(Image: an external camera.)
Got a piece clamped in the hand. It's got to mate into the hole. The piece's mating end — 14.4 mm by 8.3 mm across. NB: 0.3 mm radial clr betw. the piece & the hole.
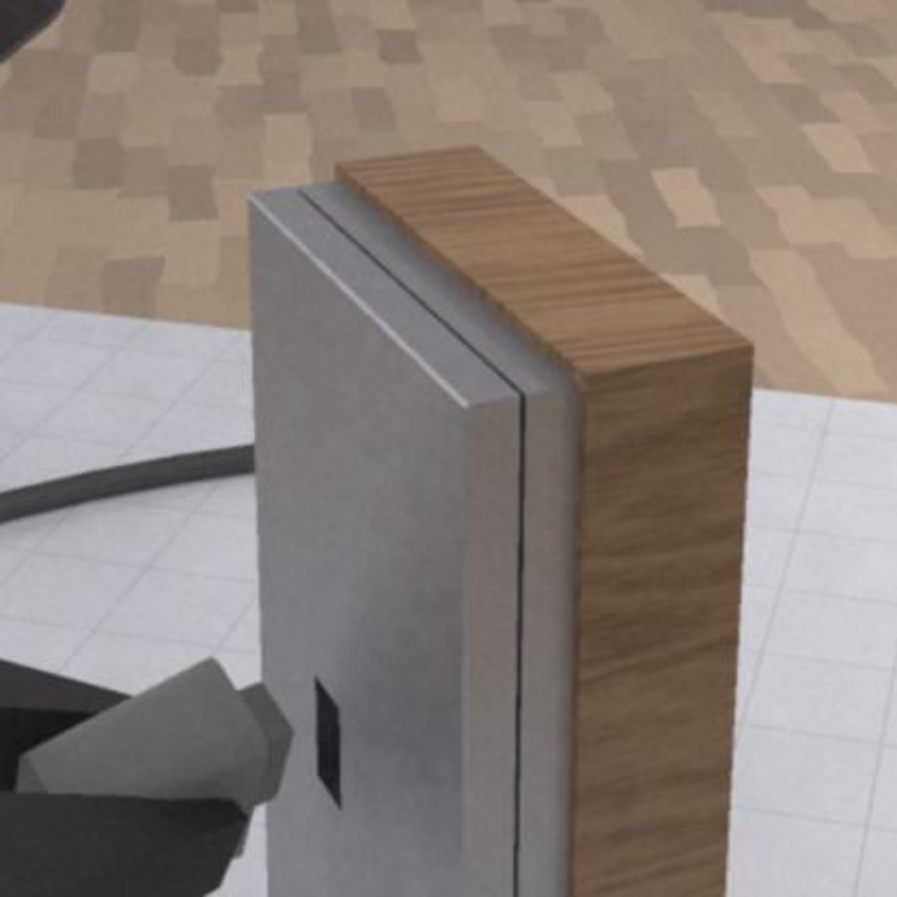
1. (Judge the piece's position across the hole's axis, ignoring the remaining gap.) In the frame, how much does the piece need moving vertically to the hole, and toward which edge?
2.2 mm, toward the bottom edge

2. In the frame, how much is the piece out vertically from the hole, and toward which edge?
2.2 mm, toward the top edge

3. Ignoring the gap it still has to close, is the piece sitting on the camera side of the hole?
No

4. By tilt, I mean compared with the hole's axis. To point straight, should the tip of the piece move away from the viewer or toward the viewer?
toward

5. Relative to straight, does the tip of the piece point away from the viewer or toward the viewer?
away

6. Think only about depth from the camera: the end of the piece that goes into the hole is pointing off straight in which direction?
Away from the camera

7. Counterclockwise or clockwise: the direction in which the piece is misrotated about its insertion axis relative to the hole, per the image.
clockwise

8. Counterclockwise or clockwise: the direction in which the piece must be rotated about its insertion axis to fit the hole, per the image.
counterclockwise

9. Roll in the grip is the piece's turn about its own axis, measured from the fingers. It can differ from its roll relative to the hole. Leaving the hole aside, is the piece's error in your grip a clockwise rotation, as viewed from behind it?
Yes

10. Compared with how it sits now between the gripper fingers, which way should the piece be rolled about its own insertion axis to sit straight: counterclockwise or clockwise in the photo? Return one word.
counterclockwise

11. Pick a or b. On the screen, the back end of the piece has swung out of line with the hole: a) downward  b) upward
a

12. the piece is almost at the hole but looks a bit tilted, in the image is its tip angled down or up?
its tip is angled up.

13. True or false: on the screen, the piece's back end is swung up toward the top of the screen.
False
